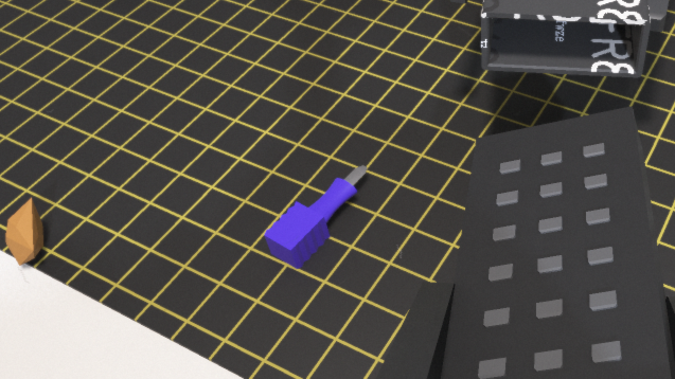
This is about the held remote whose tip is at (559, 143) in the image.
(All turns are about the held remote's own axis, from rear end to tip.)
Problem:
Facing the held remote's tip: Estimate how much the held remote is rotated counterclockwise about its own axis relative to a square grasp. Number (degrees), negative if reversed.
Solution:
-17
